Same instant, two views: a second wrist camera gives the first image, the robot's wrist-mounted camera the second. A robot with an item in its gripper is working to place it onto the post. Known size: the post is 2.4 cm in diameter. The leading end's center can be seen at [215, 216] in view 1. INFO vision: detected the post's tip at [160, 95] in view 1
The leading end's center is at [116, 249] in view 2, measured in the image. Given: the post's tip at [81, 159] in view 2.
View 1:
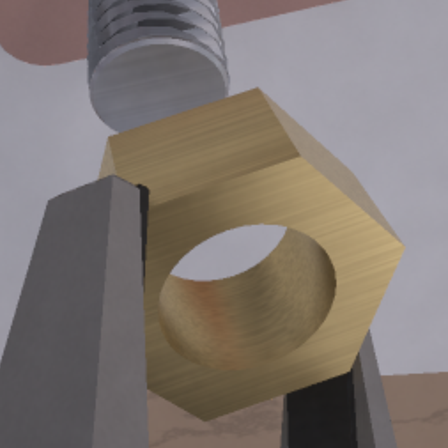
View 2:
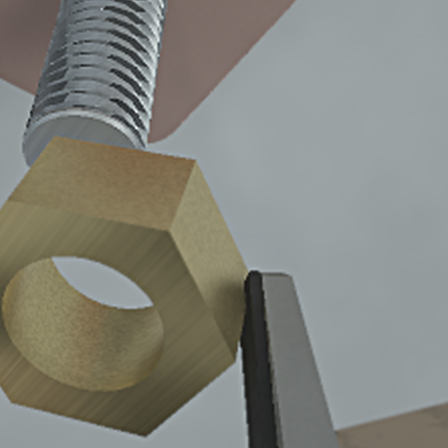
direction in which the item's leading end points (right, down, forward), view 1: [-0.21, -0.50, 0.84]
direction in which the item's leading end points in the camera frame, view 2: [0.29, -0.51, 0.81]
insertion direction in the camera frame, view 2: [0.15, -0.75, 0.65]
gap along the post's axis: 21.5 mm
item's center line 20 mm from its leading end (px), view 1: [247, 299]
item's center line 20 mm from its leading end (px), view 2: [81, 325]
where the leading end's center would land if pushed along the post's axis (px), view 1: [203, 118]
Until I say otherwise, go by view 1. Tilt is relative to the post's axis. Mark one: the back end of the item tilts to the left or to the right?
right
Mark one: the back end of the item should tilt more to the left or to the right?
left
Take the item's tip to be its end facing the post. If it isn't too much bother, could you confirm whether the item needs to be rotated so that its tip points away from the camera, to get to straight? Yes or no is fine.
No
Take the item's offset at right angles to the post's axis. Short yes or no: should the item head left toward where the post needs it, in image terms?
Yes
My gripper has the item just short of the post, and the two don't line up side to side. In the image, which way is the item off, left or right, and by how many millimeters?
Right, 6.8 mm
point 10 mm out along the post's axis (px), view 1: [163, 139]
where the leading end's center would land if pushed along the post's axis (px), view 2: [130, 158]
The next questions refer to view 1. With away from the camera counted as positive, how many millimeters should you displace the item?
-6.3 mm
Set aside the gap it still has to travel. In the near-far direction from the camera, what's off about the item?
It's too far from the camera.
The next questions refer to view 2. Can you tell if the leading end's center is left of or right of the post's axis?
right
